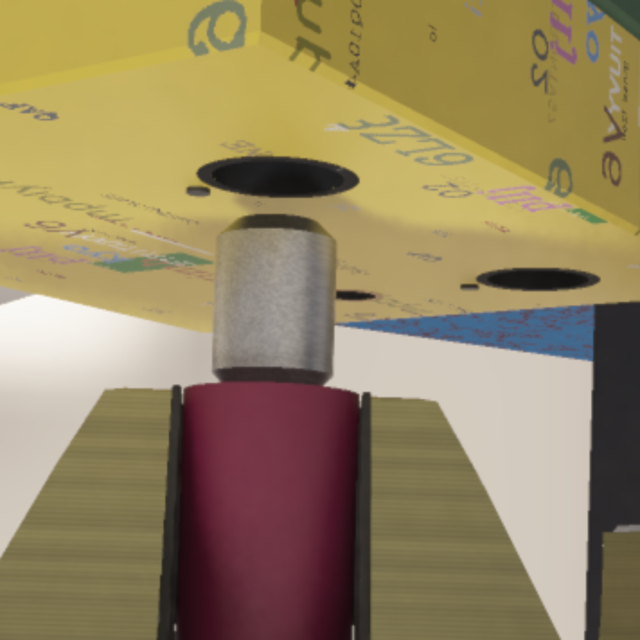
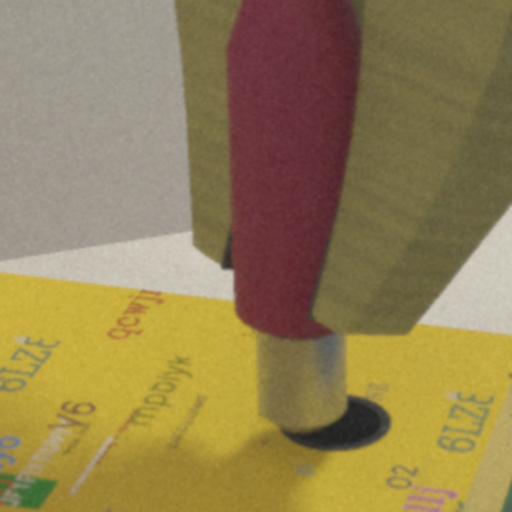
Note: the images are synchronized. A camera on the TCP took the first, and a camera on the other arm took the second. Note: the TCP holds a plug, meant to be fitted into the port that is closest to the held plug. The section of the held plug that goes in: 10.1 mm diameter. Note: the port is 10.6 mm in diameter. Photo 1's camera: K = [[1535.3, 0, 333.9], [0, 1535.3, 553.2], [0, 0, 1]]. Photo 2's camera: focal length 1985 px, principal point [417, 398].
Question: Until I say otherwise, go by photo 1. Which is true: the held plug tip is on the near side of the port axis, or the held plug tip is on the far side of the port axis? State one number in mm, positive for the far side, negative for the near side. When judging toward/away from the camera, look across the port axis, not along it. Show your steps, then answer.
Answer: Photo 1: tip at [277, 223], port at [278, 177]
Photo 2: tip at [302, 416], port at [335, 422]
Let g be the gap along the axis, d the offset away from photo 1's camera, and s the offset to the right in photo 1
s ≈ 0.0 mm
In photo 1 it looks 3.7 mm out along the axis: 0.97 g + 0.24 d = 3.7
In photo 2 it looks -3.7 mm across the axis (right is positive): -0.78 d + 0.63 s = -3.7
Solving: g = 2.6 mm, d = 4.7 mm
Answer: 4.7
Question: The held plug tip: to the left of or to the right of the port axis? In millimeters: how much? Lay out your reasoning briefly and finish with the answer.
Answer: Tip at [277, 223], port at [278, 177]
Gap along the axis ≈ 2.6 mm
Pushed straight in, it lands at [278, 192]
Its miss has a component of 0.6 px right
Scale that way ≈ 12.35 px/mm
Offset = 0.6 / 12.35 = 0.0 mm
Answer: 0.0 mm
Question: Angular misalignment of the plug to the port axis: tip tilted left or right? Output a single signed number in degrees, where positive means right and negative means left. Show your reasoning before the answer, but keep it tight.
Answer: Tip at [277, 223]
30 mm back along its center line: [265, 586]
If it were straight, that would be at [265, 586]
The difference has a component of 0.0 px left
At about 12.14 px/mm, that's 0.0 / 12.14 = 0.0 mm
Its rear end leans asin(0.0 / 30) = 0° that way
Answer: 0
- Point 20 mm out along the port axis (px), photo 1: [270, 429]
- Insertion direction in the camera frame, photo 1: [0.03, -1.00, 0.01]
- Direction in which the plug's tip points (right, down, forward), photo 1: [0.03, -1.00, 0.01]
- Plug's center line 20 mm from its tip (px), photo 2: [300, 257]
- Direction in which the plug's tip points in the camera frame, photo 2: [-0.02, 0.86, 0.50]
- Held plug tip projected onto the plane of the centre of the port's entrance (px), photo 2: [302, 436]
